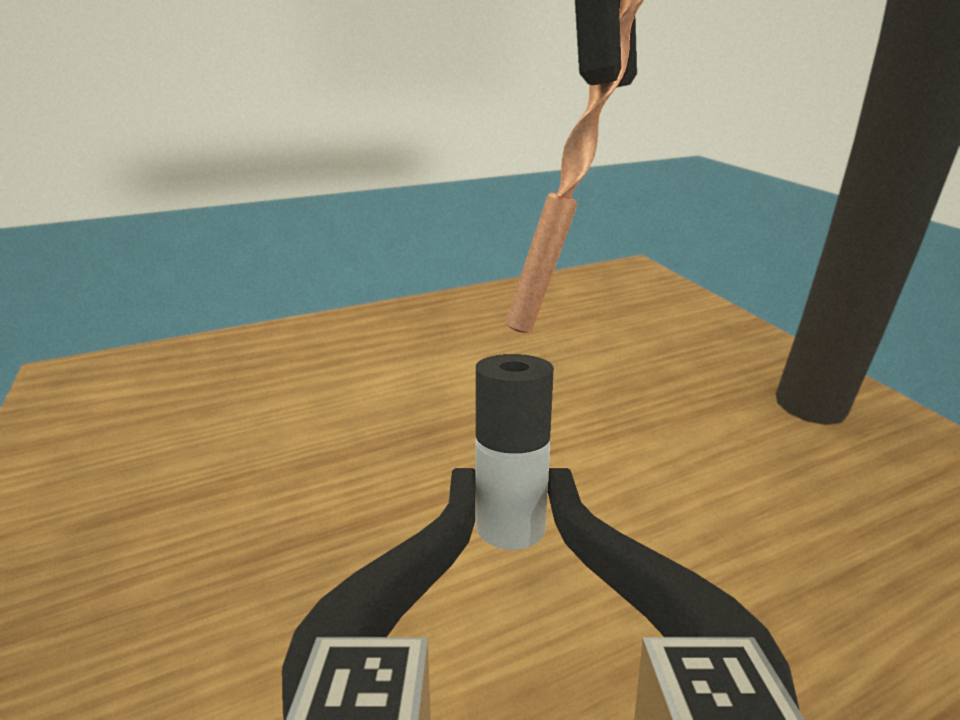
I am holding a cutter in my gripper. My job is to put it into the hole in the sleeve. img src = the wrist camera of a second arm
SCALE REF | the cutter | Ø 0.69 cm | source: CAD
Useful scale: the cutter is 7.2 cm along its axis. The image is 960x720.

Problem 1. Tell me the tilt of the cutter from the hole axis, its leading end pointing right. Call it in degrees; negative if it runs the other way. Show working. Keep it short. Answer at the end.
Leading end at (518, 328)
50 mm back along its center line: (592, 112)
If it were straight, that would be at (523, 102)
The difference has a component of 69.1 px right
At about 4.76 px/mm, that's 69.1 / 4.76 = 14.5 mm
Its rear end leans asin(14.5 / 50) = 17° that way, so its leading end points left
=> -17
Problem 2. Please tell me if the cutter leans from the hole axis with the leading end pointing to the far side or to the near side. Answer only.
Far side
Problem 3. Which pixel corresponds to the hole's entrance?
(514, 366)
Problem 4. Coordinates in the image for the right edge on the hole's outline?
(529, 366)
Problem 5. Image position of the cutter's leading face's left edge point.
(507, 324)
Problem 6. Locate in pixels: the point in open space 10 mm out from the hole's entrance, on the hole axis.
(515, 327)
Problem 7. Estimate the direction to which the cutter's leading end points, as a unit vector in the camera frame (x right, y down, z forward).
[-0.29, 0.89, 0.36]
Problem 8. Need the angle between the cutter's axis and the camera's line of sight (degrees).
73°
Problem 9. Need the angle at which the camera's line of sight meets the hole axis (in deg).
70°
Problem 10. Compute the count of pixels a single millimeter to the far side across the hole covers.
1.4
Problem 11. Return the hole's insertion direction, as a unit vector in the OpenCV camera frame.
[0.00, 0.94, 0.33]
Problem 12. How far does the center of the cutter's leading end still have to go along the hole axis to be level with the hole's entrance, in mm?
9.4 mm
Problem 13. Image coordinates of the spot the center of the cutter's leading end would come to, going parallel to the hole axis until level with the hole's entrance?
(517, 364)
